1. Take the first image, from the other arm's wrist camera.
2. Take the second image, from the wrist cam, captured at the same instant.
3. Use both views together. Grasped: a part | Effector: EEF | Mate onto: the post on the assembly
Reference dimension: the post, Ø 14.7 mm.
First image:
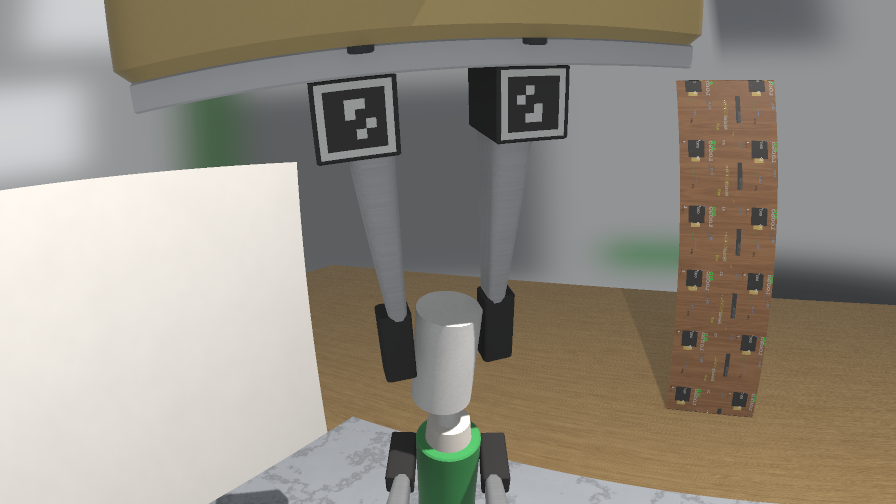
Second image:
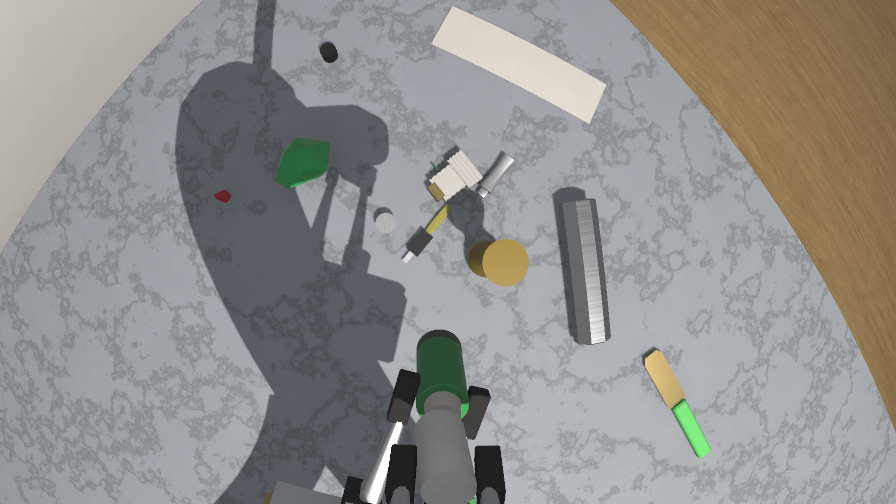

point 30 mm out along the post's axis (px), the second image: [447, 484]

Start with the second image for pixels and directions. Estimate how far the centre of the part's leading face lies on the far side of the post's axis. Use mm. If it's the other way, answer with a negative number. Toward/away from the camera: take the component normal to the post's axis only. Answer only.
-2.4

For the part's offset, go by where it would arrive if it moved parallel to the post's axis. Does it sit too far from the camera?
No.
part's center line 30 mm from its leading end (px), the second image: [448, 487]
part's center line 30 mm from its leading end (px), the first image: [448, 312]
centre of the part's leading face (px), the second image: [439, 428]
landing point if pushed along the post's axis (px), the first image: [441, 403]
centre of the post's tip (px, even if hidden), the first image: [449, 407]
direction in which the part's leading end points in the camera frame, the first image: [-0.08, 0.90, 0.44]
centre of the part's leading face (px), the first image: [441, 395]

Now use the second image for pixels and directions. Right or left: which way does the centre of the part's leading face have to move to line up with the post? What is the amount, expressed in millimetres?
right, 1.8 mm

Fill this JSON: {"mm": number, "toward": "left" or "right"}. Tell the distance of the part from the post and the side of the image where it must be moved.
{"mm": 1.8, "toward": "right"}
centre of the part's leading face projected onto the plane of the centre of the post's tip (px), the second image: [438, 422]
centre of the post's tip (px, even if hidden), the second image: [443, 427]

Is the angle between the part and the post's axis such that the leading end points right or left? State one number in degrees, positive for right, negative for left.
-4

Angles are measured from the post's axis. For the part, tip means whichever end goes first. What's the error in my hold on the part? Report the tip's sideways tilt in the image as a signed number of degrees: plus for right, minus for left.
-4°
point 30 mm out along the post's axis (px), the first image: [450, 328]
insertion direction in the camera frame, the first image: [-0.02, 0.89, 0.46]
